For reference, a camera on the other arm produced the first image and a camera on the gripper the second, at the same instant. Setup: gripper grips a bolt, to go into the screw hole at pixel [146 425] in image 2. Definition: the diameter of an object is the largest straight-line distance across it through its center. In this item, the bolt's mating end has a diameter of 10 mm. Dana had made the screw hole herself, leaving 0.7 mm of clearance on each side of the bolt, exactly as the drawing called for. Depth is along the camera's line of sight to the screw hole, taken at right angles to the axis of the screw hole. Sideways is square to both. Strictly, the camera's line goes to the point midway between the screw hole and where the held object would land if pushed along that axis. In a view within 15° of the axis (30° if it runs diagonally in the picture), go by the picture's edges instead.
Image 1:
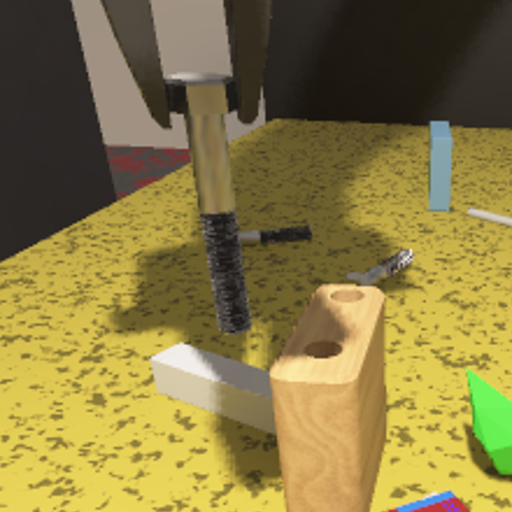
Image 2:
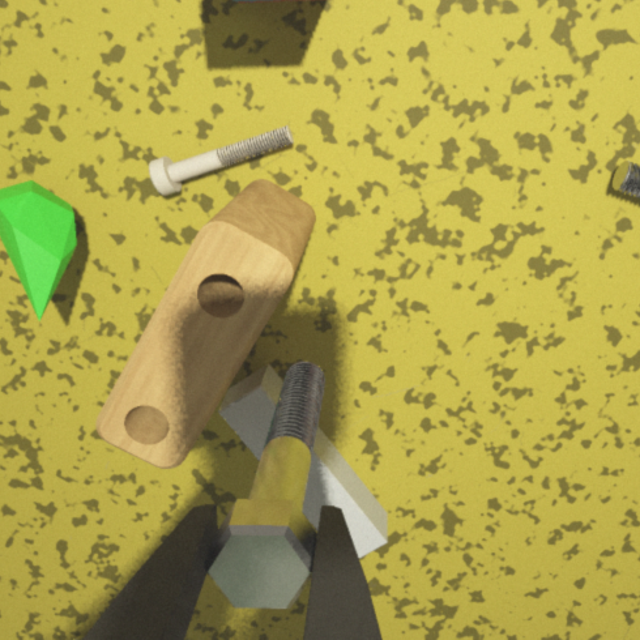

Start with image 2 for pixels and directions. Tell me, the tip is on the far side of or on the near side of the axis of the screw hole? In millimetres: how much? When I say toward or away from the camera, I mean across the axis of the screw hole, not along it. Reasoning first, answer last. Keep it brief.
Image 2: tip at x=305, y=378, screw hole at x=146, y=425
Image 1: tip at x=235, y=328, screw hole at x=347, y=295
Let g be the gap along the axis, d the offset away from image 2's camera, and s the offset to the right in image 2
s ≈ 31.1 mm
In image 2 it looks -27.2 mm out along the axis: 0.58 g + 0.81 d - 0.12 s = -27.2
In image 1 it looks -8.7 mm out along the axis: 0.93 g + 0.37 d + 0.03 s = -8.7
Solving: g = 1.6 mm, d = -30.1 mm
Answer: near side, 30.1 mm
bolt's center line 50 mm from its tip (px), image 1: x=208, y=146
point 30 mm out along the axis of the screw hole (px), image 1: x=343, y=203
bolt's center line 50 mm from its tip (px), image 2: x=274, y=507
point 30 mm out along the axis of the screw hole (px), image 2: x=99, y=499
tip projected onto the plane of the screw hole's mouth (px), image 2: x=306, y=375
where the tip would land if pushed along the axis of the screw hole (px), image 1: x=236, y=332
